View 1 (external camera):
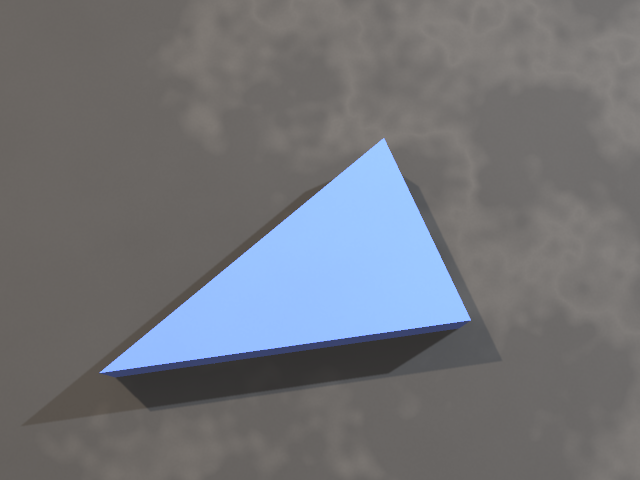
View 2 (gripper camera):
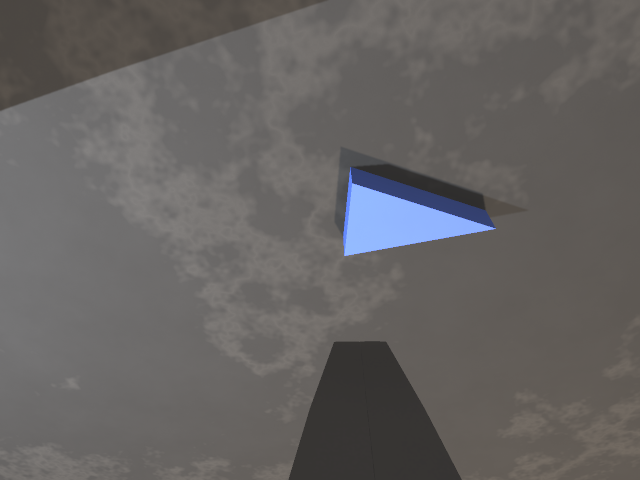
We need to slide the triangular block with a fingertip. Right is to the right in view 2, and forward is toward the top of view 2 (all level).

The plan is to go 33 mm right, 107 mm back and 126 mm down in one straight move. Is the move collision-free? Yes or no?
Yes
